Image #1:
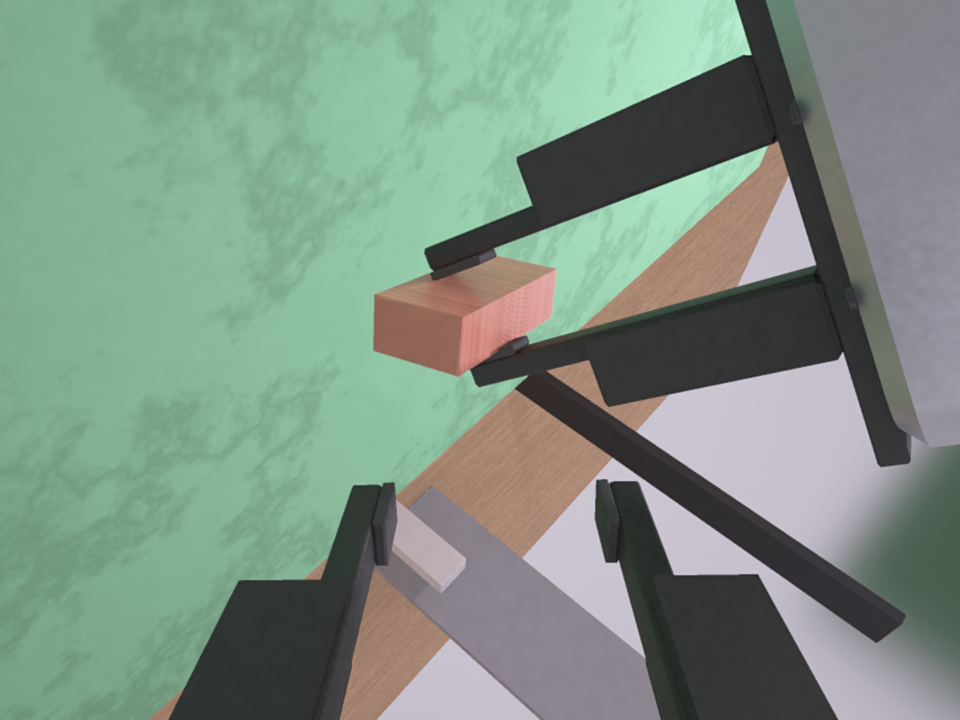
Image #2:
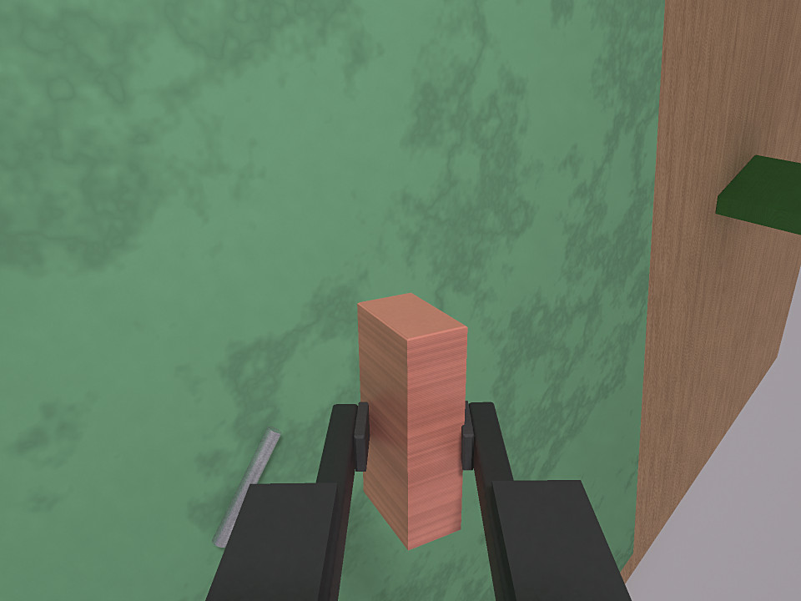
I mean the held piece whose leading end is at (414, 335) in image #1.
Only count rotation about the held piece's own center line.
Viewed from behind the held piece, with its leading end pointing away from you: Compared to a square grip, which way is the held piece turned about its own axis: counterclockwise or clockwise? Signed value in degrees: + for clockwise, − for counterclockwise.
-29
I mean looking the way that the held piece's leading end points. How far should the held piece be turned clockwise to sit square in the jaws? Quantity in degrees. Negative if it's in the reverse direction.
29
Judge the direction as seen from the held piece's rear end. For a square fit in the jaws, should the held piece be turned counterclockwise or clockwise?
Clockwise
